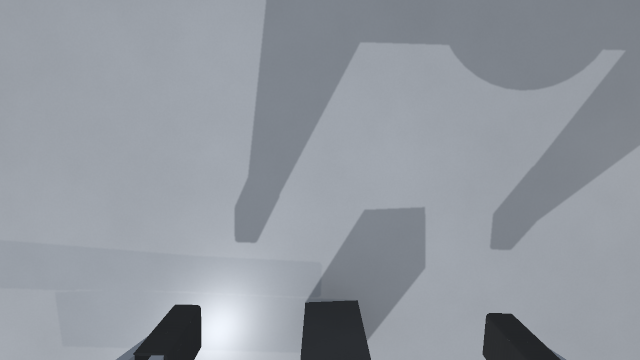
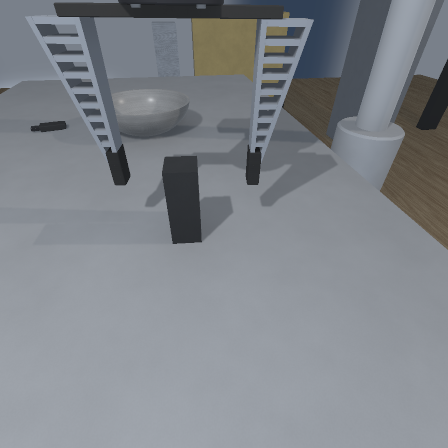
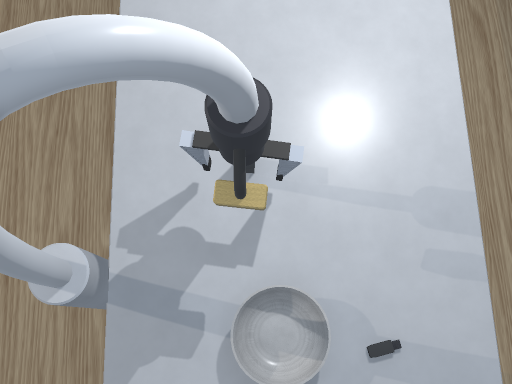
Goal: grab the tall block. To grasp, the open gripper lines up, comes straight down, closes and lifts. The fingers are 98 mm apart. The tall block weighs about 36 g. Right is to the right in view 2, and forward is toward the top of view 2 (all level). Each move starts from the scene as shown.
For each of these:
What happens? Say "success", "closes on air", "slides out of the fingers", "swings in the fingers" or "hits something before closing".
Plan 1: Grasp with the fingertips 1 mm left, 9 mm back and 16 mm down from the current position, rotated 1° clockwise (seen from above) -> success
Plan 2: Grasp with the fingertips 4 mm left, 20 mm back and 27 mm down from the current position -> success
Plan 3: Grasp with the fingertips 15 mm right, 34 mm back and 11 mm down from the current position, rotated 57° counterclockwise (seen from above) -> slides out of the fingers
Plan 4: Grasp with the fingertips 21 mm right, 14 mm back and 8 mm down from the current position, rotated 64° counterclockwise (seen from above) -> slides out of the fingers
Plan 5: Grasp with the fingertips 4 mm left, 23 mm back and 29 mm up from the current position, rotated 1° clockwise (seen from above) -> closes on air
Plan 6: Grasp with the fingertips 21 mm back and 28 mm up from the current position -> closes on air
